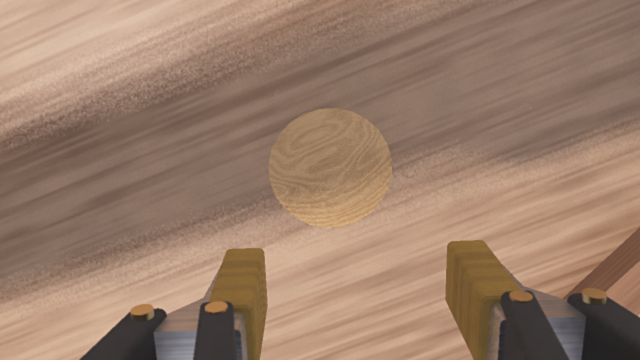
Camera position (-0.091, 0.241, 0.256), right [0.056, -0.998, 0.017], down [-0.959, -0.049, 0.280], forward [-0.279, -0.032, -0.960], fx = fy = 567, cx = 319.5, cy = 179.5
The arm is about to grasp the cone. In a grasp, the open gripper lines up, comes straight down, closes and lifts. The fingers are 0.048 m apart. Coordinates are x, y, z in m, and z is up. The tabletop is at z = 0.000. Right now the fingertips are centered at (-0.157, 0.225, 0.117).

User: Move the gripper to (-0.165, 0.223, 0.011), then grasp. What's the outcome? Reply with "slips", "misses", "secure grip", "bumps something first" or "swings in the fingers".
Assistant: slips

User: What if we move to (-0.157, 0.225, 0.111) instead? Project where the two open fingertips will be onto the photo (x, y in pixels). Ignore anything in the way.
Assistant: (267, 268) and (440, 262)

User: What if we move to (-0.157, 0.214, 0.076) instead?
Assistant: (308, 225) and (450, 220)

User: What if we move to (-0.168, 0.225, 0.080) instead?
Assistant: (273, 259) and (416, 254)

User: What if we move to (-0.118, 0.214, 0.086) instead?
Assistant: (315, 115) and (474, 110)

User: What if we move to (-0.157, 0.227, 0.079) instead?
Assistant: (269, 226) and (413, 221)

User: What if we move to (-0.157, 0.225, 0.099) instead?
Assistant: (270, 249) and (431, 244)

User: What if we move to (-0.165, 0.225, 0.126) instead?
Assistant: (263, 321) and (449, 314)

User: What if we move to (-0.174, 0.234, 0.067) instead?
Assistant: (250, 257) and (383, 252)
